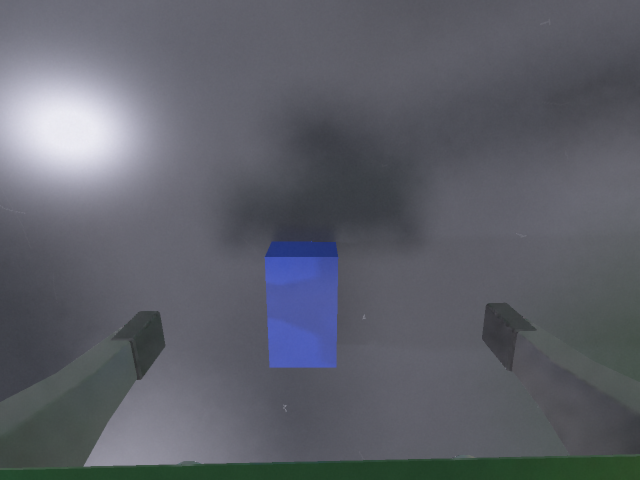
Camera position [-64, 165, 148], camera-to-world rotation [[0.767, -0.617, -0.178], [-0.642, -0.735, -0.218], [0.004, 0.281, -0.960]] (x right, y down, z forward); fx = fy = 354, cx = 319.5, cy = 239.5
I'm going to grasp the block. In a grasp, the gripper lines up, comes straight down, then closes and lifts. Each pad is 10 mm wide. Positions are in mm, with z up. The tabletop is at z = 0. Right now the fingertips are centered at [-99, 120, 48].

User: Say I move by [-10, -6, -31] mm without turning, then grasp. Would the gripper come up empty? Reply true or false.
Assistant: false
